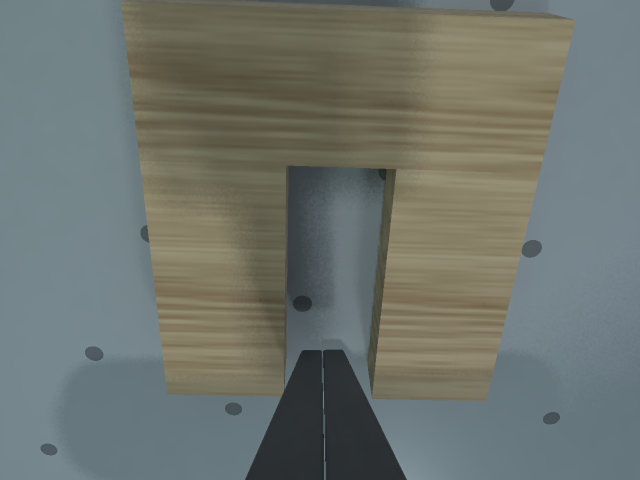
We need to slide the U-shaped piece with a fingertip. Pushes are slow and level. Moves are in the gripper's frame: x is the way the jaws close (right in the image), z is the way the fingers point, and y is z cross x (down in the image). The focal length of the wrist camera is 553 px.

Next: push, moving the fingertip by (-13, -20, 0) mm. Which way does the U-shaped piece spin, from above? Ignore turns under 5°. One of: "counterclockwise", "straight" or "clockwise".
clockwise
